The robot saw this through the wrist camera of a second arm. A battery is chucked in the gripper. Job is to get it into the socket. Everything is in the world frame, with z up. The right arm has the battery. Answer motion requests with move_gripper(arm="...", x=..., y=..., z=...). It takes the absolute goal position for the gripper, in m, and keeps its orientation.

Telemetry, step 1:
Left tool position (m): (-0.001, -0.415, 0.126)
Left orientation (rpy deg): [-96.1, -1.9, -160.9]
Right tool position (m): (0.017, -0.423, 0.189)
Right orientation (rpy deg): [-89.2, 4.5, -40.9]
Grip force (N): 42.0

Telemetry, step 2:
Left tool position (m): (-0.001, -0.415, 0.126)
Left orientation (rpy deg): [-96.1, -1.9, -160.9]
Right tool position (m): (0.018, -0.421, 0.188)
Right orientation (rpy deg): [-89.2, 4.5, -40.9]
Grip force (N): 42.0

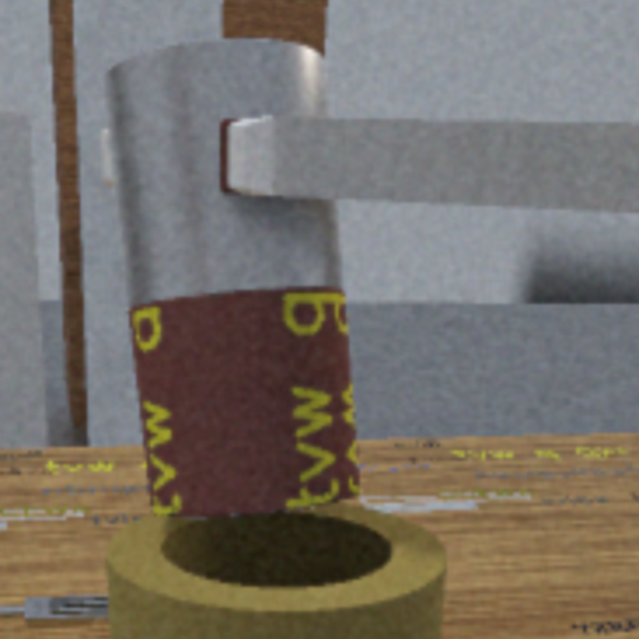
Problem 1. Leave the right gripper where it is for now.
move_gripper(arm="right", x=0.018, y=-0.421, z=0.188)
